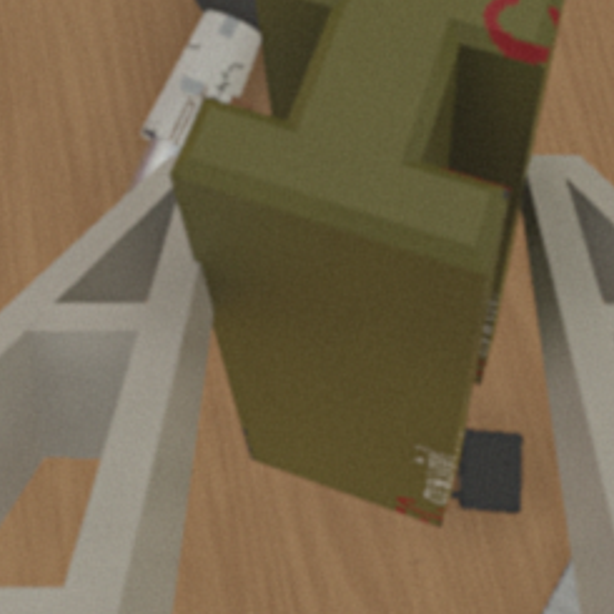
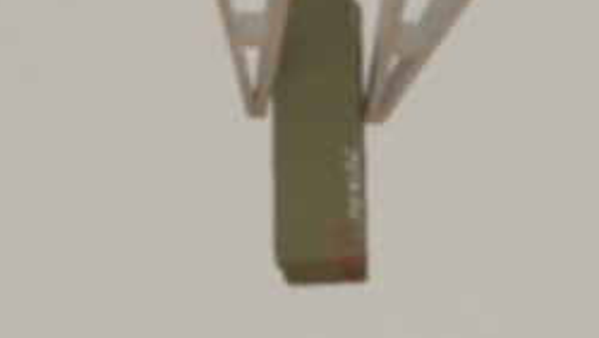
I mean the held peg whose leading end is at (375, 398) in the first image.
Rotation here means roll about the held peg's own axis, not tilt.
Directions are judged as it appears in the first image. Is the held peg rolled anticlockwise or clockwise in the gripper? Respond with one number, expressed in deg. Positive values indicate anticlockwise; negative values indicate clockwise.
-18.3
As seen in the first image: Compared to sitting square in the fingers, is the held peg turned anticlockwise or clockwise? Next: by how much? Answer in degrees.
18.3° clockwise
